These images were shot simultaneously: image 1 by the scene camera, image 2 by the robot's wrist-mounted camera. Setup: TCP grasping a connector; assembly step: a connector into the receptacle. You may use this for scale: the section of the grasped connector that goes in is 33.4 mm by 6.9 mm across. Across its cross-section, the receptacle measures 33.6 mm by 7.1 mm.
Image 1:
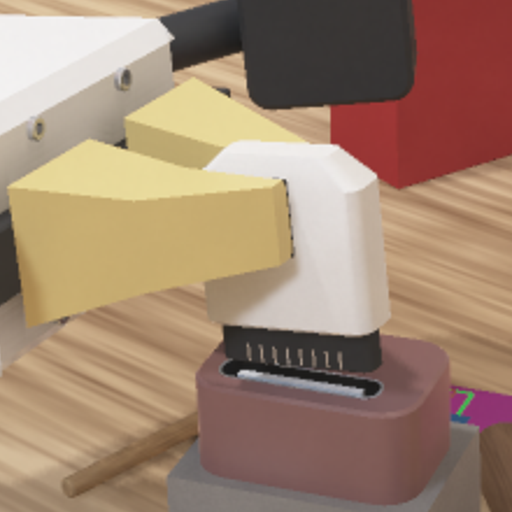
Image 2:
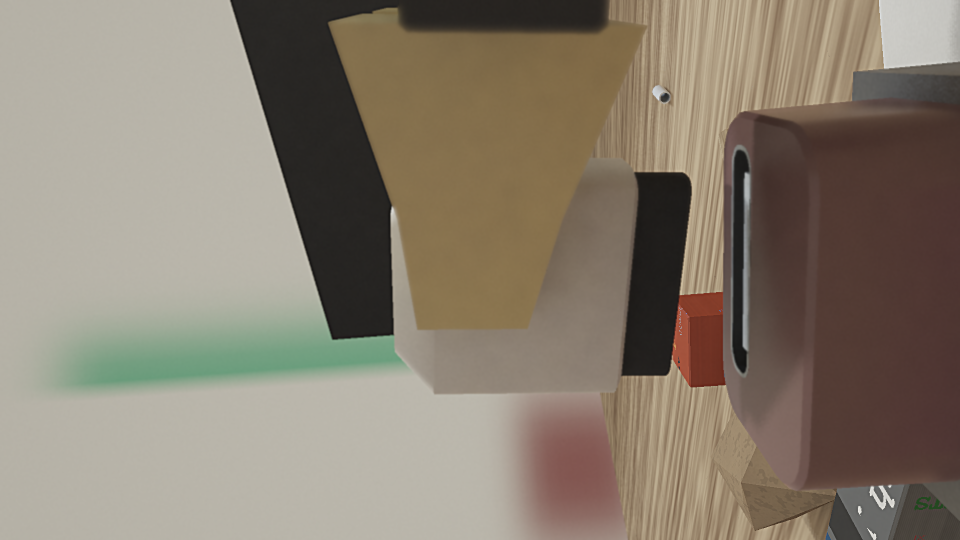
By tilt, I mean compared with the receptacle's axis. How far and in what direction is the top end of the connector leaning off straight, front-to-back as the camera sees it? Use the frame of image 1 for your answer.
6° away from the camera
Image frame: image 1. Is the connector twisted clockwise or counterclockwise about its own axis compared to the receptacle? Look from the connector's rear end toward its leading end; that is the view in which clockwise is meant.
clockwise
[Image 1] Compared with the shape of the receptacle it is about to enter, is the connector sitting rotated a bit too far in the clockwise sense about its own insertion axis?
Yes
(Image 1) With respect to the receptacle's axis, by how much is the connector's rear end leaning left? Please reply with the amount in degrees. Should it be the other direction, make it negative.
4
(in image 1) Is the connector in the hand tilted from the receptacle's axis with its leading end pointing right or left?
right
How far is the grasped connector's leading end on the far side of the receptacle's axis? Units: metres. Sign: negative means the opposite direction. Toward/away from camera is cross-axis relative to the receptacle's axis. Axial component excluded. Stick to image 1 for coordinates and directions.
-0.0075
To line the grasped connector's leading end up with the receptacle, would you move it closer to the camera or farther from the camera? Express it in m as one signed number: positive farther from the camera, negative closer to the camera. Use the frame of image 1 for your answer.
0.0075
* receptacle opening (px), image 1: [300, 378]
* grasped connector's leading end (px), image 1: [303, 360]
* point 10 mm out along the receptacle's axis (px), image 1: [298, 334]
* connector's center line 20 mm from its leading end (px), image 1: [292, 265]
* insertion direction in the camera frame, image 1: [0.05, 0.93, 0.37]
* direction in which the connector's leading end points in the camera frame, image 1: [0.11, 0.96, 0.27]
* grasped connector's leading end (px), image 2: [674, 277]
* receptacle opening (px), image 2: [740, 264]
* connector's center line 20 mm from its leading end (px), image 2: [548, 278]
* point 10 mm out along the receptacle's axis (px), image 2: [671, 270]
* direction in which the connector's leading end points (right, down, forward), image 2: [1.00, 0.00, 0.04]
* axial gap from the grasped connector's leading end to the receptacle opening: 0.0081 m
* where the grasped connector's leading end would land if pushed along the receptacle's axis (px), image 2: [726, 273]
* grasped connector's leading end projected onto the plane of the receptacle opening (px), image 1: [304, 396]
